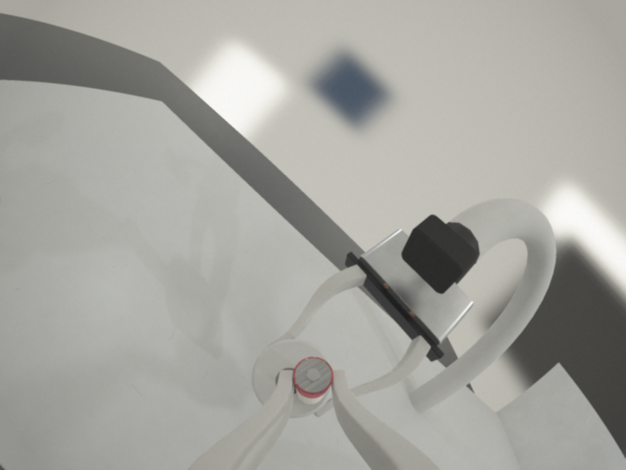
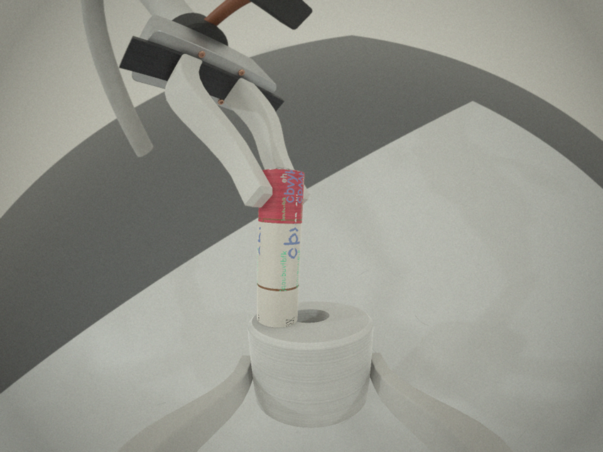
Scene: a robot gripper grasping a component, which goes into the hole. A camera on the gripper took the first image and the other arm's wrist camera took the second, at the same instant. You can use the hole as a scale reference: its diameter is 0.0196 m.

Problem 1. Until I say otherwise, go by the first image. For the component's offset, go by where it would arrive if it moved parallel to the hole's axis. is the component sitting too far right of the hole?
yes

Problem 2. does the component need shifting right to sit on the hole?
no

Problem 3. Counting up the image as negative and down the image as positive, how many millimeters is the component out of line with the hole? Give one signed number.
+7.2 mm

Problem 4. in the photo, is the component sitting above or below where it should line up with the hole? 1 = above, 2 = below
2

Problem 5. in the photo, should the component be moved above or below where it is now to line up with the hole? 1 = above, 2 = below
1

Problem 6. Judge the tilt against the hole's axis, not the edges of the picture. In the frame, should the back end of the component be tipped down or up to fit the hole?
down

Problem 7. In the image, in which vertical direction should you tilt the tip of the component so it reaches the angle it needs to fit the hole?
Up

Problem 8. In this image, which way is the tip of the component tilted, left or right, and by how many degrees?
Left, 2 degrees

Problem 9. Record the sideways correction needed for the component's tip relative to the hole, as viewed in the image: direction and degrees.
Right, 2°

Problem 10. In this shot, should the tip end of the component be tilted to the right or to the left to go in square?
It should be tilted to the right.
